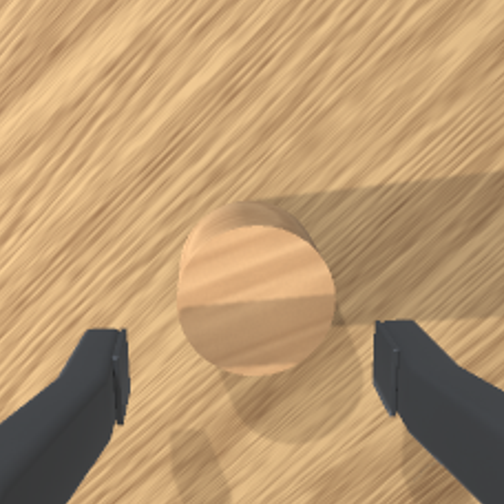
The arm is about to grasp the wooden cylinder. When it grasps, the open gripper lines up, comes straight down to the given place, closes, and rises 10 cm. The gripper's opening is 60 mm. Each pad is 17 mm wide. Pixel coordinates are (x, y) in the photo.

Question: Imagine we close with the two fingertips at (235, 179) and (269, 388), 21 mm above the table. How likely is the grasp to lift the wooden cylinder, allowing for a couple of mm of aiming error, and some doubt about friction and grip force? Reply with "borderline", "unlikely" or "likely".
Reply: likely
